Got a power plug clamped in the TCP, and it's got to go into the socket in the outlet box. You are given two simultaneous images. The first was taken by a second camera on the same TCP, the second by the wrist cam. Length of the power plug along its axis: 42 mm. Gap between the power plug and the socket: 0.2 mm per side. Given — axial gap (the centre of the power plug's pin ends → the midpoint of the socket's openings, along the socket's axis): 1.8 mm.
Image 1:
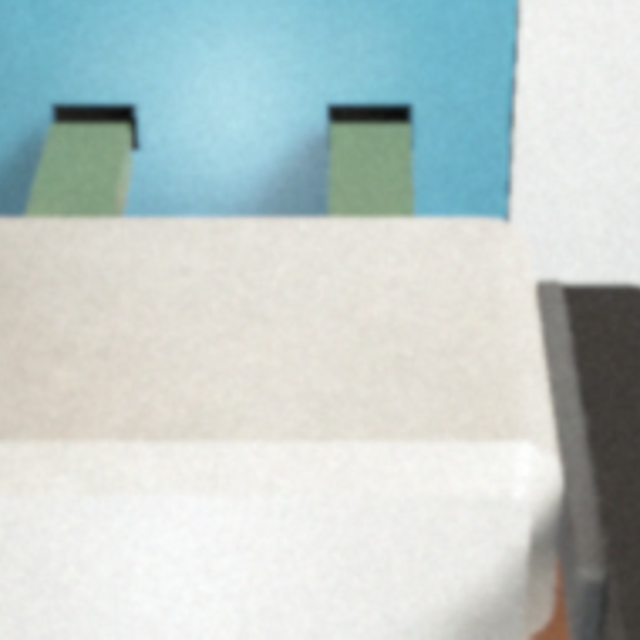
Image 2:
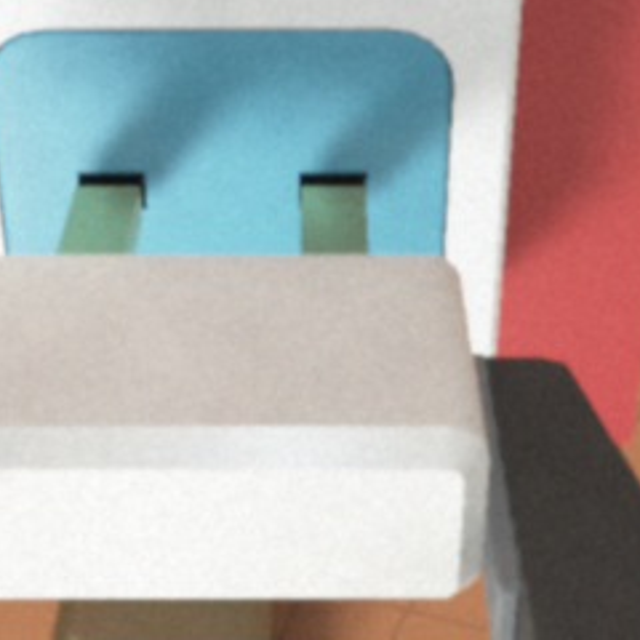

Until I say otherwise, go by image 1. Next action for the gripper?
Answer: It's lined up and straight, so push it straight in.
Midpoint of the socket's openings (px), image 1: [232, 127]
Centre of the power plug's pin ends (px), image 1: [231, 141]
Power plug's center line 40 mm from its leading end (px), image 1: [186, 552]
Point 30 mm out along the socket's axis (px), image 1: [202, 402]
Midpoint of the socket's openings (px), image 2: [222, 190]
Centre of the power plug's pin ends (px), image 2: [221, 200]
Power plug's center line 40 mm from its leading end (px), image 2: [184, 518]
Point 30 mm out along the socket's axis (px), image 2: [198, 403]
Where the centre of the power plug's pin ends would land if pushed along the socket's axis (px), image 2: [222, 190]
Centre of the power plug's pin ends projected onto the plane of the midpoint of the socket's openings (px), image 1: [232, 128]
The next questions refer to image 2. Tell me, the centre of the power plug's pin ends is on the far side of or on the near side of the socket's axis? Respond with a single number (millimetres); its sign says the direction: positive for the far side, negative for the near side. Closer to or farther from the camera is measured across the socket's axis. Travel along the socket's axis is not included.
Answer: -0.1
